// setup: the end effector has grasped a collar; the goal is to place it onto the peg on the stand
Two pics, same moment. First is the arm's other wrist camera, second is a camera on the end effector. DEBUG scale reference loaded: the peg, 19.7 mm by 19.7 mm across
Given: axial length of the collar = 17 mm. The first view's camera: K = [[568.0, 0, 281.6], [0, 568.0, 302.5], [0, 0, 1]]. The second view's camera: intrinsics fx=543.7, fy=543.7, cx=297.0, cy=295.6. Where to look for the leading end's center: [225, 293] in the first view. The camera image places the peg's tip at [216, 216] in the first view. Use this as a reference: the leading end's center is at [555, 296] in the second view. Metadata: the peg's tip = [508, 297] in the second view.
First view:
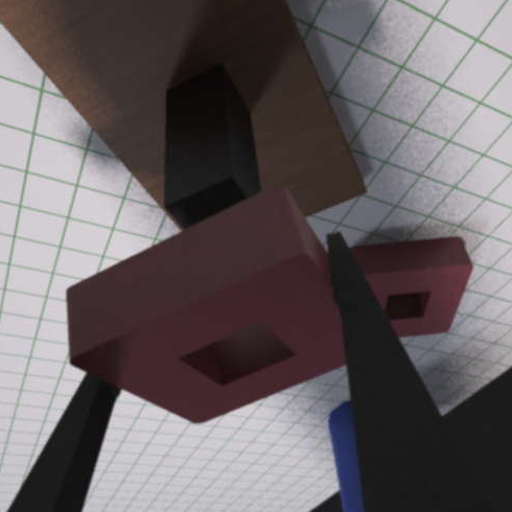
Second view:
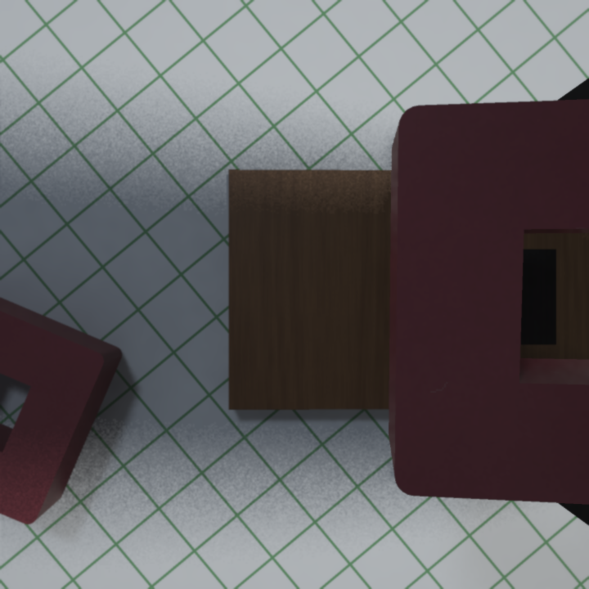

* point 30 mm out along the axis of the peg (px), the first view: [222, 306]
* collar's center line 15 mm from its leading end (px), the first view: [238, 347]
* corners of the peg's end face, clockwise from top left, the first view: [163, 206], [232, 176], [266, 226], [203, 252]
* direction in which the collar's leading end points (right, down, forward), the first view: [-0.24, -0.82, 0.52]
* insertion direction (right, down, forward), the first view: [-0.11, -0.79, 0.61]
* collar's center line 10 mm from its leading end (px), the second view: [580, 302]
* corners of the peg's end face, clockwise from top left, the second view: [460, 248], [556, 249], [556, 344], [460, 345]
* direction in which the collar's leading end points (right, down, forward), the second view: [0.12, -0.08, 0.99]
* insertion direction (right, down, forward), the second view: [-0.02, 0.00, 1.00]
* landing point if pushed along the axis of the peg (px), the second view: [497, 296]
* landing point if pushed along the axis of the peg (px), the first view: [220, 222]
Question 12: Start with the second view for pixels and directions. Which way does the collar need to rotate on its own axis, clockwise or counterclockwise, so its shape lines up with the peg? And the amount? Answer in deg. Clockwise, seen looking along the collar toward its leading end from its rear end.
0°
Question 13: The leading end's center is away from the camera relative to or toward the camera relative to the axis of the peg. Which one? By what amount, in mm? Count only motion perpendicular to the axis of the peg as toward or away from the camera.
toward, 2 mm
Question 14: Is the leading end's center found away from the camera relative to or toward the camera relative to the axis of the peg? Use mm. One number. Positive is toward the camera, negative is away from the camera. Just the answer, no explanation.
+2
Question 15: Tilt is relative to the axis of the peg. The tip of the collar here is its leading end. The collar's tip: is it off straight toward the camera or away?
Away, by 8°.
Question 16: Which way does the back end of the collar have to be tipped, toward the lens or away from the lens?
Away from the lens
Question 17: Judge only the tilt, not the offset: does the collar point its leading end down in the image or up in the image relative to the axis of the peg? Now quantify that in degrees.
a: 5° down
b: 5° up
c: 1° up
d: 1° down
b
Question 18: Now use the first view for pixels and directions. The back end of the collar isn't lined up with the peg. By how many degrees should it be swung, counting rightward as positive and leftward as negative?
-8°
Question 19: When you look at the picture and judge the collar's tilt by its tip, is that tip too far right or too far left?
The tip is too far left.
